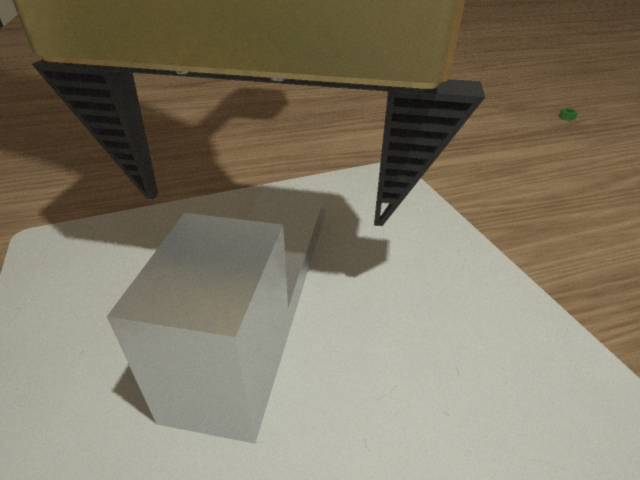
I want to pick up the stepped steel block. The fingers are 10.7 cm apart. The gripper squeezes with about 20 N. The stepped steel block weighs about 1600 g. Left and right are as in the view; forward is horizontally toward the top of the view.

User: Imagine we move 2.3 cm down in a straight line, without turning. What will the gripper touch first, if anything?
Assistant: Nothing
